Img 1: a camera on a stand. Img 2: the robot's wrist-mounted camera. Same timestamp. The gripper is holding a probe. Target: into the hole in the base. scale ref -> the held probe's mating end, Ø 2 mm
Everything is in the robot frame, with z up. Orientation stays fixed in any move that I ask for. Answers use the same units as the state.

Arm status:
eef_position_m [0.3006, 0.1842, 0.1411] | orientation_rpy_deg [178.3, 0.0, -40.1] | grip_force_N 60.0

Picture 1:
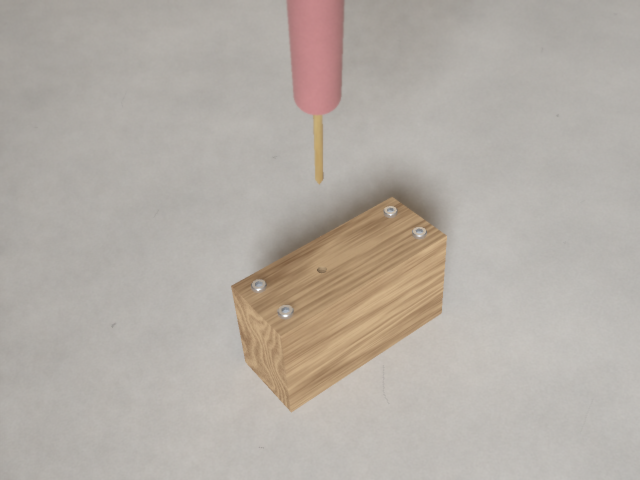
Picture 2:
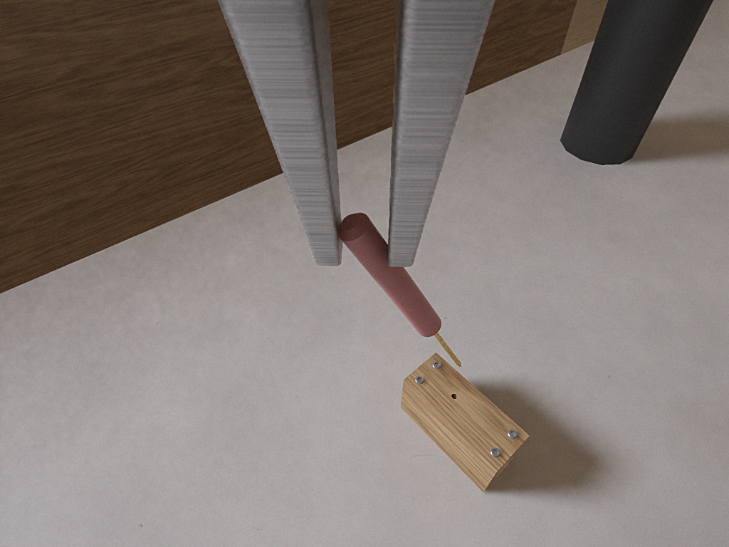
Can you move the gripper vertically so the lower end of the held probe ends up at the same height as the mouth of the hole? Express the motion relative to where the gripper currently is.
[0.0000, 0.0000, -0.0309]
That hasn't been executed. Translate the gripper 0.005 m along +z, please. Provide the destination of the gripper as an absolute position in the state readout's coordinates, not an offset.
[0.3006, 0.1842, 0.1461]
